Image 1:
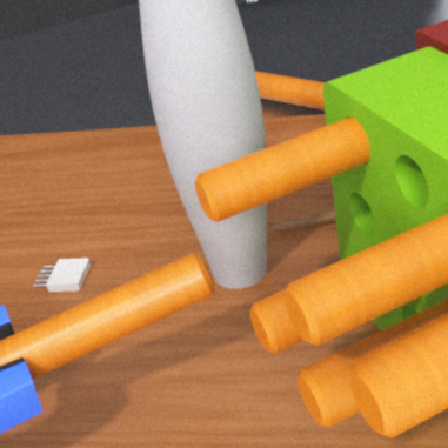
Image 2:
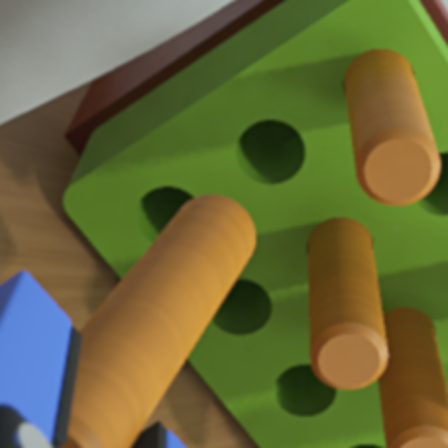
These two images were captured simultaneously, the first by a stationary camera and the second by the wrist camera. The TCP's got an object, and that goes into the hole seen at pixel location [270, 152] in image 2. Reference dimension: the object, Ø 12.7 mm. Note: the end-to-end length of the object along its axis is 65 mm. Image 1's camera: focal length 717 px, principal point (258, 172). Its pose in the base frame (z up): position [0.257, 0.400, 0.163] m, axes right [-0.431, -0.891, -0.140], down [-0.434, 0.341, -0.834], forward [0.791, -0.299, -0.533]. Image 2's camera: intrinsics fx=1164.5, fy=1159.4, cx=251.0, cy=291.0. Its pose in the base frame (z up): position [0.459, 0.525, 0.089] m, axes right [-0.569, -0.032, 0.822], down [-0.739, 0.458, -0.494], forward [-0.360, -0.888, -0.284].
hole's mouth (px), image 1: (362, 214)
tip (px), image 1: (207, 271)
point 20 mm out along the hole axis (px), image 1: (299, 241)
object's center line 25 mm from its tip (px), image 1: (122, 311)
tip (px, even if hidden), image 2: (217, 230)
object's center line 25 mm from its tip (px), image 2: (166, 300)
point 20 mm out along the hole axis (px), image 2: (268, 193)
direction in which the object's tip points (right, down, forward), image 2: [0.25, -0.42, 0.87]
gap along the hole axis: 44.6 mm
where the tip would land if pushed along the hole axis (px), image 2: (231, 132)
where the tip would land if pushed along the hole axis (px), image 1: (348, 212)
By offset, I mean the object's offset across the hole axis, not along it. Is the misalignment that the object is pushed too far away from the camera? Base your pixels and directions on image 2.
No
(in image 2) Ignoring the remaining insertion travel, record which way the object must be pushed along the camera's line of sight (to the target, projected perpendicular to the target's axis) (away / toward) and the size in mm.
Away, 3.2 mm
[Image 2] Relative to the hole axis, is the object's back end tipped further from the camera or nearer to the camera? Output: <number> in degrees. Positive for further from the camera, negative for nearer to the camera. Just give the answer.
-0.3
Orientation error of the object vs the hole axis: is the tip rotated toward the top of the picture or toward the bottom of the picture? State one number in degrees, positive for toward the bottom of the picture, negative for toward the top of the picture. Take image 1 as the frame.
-1.9
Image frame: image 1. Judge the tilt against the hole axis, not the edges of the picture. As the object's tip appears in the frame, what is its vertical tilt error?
Tip tilted up
